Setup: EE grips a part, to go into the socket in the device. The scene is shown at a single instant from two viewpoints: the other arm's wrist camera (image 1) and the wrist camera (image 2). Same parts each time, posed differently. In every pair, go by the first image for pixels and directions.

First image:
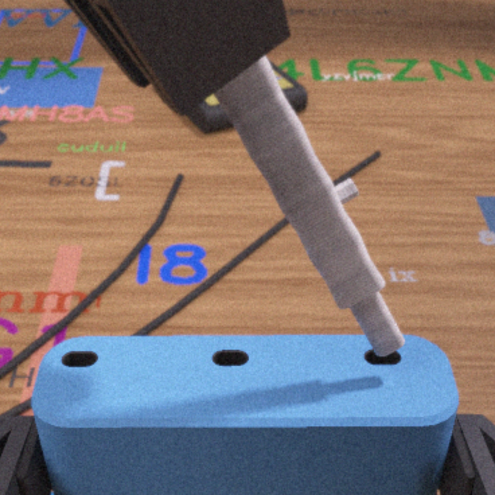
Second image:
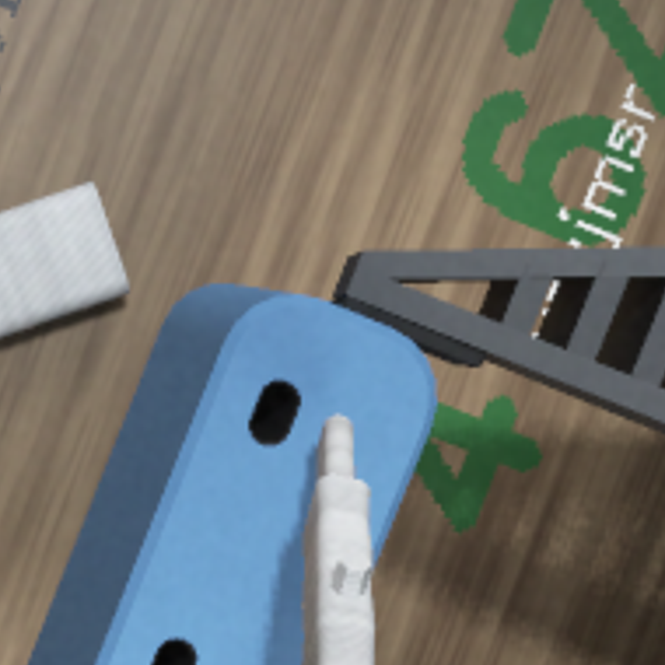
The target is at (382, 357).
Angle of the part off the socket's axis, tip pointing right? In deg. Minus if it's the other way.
26.7

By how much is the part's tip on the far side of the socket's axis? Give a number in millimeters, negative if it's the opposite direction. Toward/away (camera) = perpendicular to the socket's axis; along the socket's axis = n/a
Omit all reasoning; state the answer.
-4.5

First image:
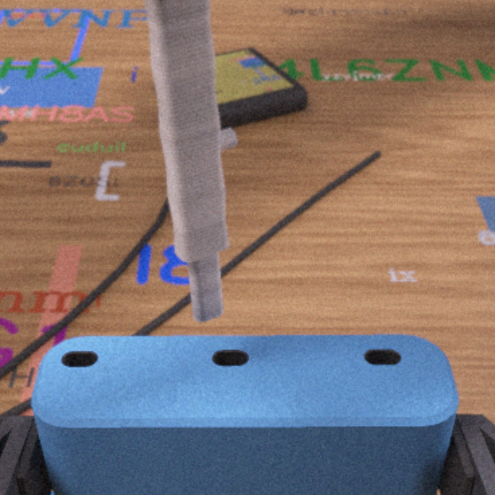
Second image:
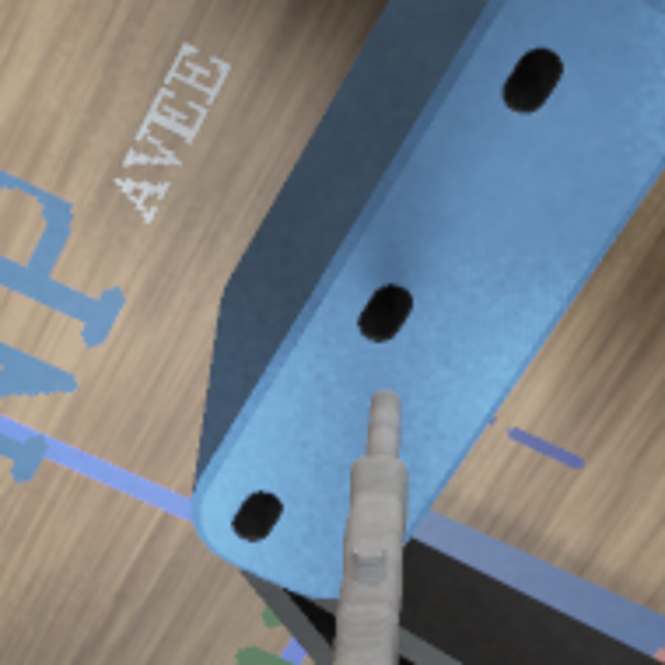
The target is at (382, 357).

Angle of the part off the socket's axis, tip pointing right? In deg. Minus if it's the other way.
2.7

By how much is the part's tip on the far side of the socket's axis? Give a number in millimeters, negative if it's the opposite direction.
-4.5

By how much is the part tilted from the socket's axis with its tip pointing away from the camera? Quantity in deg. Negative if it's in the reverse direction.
-0.9

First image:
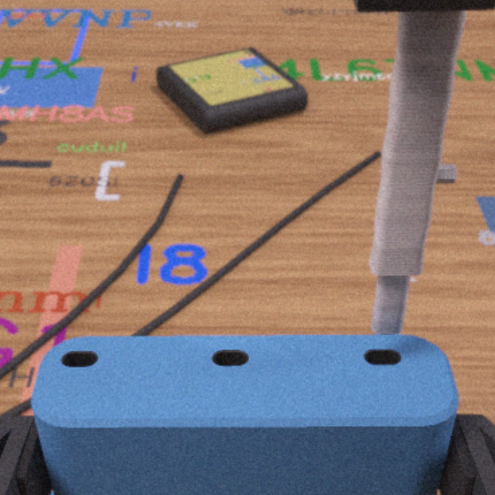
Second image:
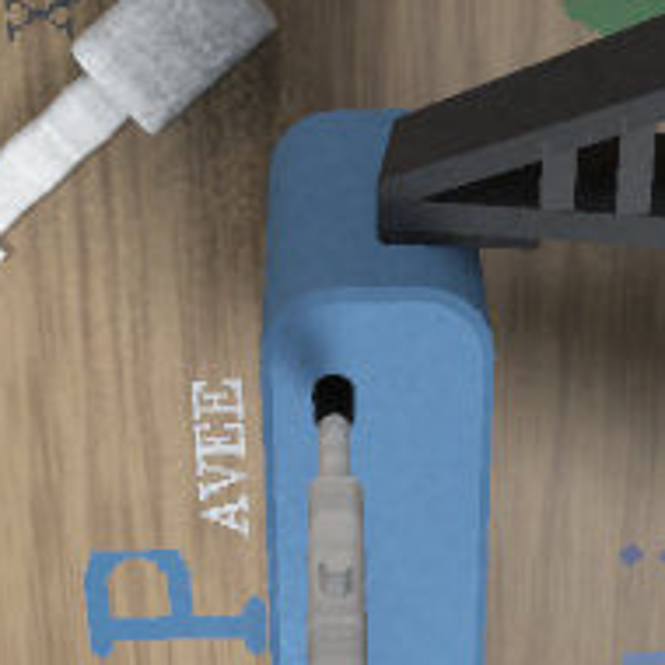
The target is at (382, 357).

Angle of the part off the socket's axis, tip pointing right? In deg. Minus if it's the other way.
0.0

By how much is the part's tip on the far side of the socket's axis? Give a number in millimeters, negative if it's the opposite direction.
0.0

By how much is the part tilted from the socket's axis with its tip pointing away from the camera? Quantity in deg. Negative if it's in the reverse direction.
0.0

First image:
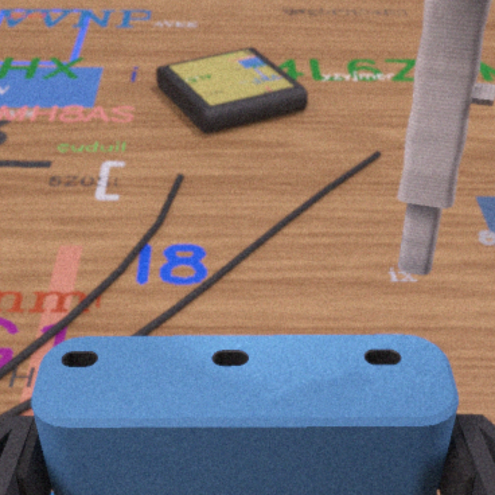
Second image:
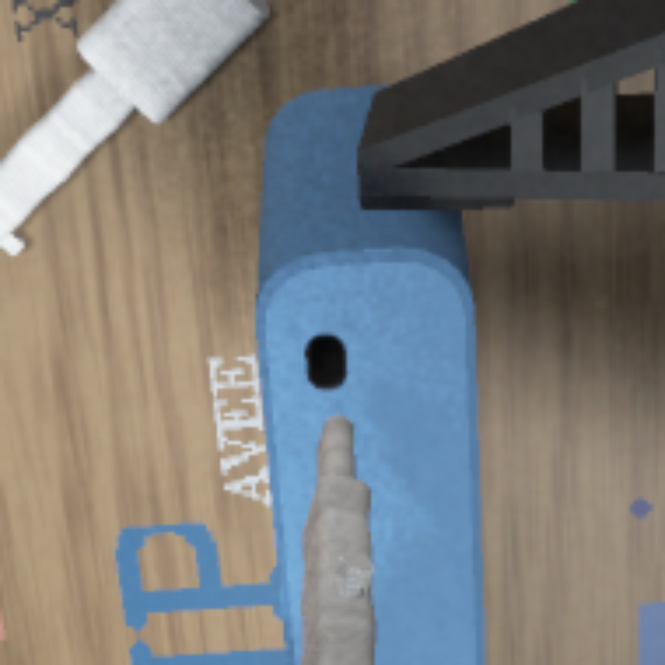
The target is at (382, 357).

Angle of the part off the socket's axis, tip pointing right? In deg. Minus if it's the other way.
0.0

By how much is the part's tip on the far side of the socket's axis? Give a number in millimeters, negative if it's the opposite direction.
-0.2

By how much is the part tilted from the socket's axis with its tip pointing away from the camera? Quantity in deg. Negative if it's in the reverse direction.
0.0

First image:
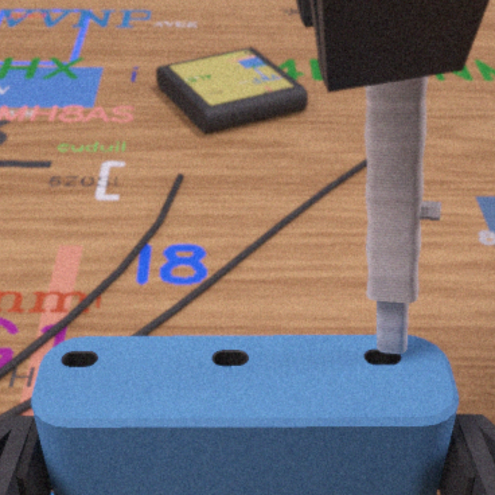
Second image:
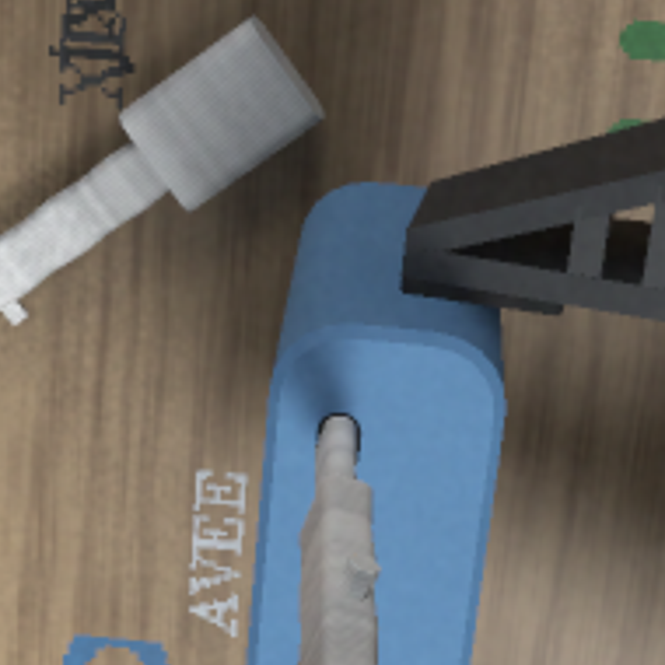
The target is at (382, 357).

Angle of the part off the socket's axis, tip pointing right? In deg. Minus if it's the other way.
5.1

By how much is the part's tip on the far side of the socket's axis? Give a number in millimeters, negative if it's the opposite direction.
0.6

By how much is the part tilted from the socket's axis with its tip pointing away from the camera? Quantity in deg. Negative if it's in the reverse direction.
5.2

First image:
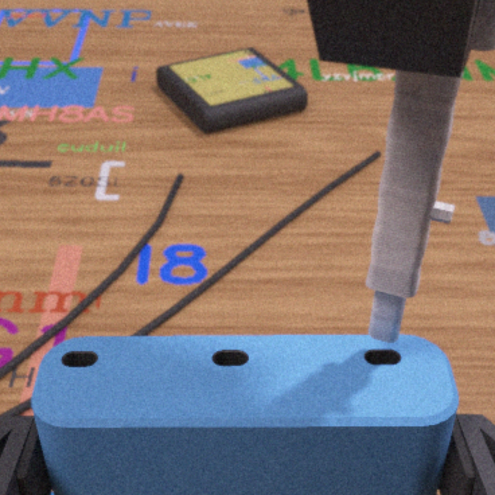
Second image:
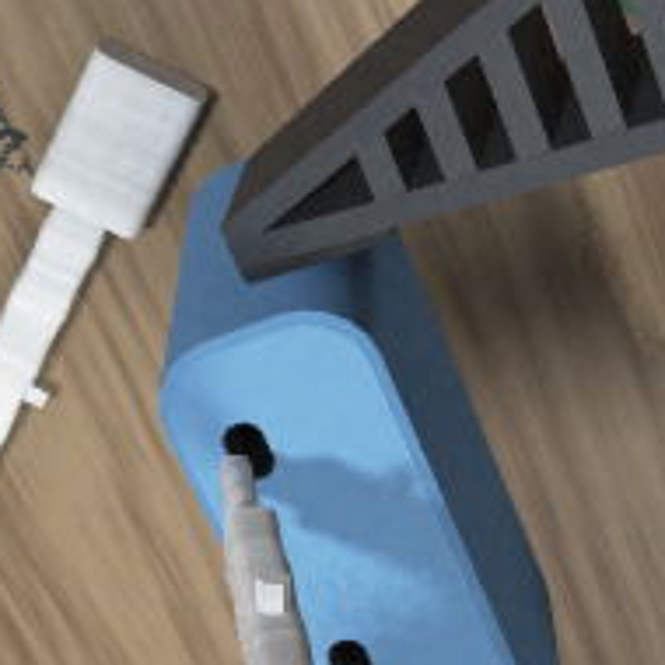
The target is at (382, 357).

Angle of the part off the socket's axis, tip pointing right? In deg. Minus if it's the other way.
-1.2

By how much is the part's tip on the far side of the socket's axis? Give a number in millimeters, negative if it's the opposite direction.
1.1

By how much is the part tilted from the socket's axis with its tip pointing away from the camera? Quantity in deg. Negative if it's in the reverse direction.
9.1
